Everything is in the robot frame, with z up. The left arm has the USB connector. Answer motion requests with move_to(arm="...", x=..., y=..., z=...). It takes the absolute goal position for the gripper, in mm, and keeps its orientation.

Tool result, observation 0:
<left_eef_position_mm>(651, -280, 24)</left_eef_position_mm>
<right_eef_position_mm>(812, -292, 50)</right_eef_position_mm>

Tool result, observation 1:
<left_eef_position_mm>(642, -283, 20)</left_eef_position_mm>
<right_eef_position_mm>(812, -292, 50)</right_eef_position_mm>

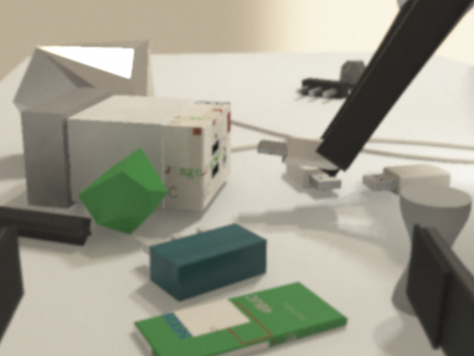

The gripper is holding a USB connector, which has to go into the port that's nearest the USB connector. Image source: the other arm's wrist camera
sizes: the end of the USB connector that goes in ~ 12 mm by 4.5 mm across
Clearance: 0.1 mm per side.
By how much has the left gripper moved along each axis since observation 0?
(-9, -3, -4)
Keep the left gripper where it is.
move_to(arm="left", x=642, y=-283, z=20)
